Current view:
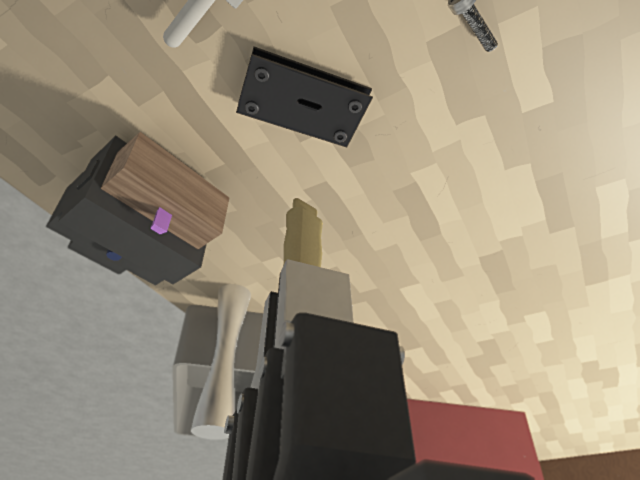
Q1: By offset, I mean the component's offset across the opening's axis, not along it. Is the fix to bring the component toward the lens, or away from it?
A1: Away from the lens, 2.3 mm.

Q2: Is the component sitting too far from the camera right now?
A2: No

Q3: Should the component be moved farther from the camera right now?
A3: Yes

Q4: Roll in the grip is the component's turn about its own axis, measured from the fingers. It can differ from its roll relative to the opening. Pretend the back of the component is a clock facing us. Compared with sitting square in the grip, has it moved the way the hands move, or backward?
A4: It has moved the way the hands move, 20°.

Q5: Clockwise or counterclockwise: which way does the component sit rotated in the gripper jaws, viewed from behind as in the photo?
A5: Clockwise

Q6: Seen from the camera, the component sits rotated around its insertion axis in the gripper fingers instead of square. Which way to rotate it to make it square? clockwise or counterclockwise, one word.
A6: counterclockwise

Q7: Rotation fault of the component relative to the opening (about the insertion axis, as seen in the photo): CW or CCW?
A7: CW

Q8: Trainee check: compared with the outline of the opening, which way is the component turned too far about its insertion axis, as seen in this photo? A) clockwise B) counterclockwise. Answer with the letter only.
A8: A

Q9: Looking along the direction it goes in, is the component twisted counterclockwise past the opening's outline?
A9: No.
